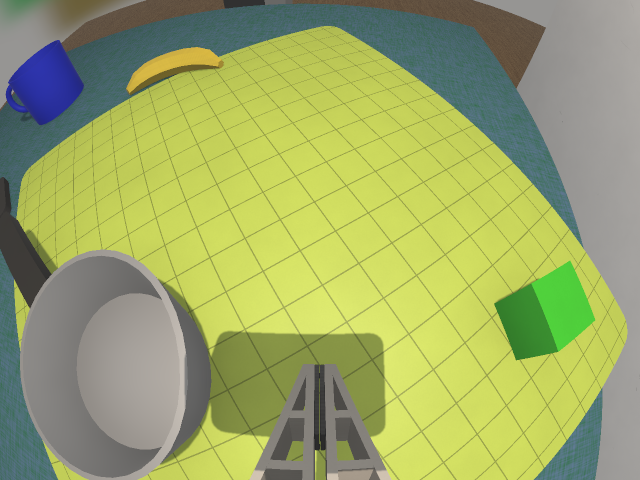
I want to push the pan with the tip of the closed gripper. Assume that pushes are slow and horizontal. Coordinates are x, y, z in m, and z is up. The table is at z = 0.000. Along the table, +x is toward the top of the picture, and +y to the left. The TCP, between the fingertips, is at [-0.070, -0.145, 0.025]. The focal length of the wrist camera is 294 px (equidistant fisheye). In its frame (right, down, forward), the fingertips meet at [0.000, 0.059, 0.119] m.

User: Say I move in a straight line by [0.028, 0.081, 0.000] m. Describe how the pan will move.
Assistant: It slides, and turns counterclockwise by about 5° (seen from above).

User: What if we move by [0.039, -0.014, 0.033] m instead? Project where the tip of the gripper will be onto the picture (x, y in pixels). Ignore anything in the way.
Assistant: [359, 265]

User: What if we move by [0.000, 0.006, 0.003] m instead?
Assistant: [305, 375]

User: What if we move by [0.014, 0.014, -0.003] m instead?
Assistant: [289, 344]

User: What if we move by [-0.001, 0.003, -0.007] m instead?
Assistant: [312, 376]
